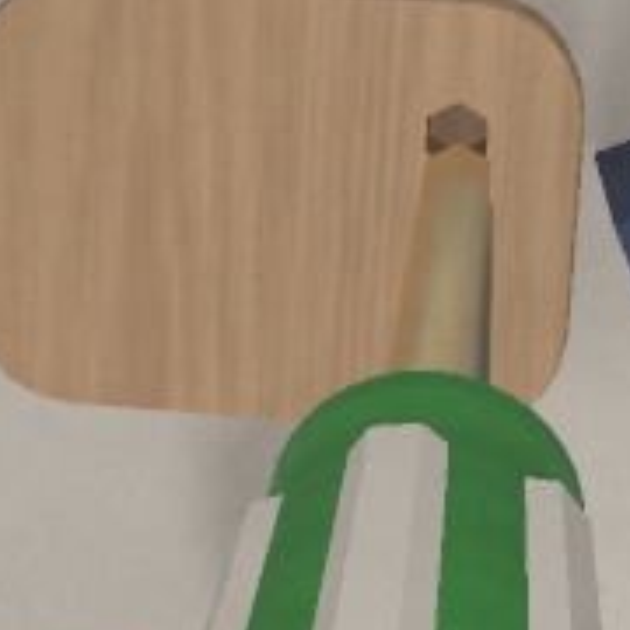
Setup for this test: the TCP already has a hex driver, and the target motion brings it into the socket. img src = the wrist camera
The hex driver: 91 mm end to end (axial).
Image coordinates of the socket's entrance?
(456, 136)
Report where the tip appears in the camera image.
(458, 175)
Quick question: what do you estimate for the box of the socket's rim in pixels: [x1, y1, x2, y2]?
[425, 103, 488, 169]
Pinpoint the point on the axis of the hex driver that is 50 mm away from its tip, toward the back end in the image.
(428, 485)
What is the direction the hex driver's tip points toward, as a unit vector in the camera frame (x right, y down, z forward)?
[0.05, -0.23, 0.97]
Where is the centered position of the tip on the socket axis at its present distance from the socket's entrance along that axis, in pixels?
(451, 174)
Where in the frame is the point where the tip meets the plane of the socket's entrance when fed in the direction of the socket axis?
(462, 137)
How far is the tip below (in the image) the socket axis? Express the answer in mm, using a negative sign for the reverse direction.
0
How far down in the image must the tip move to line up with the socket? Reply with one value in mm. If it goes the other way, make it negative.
0
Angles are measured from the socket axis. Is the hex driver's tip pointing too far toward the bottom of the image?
No
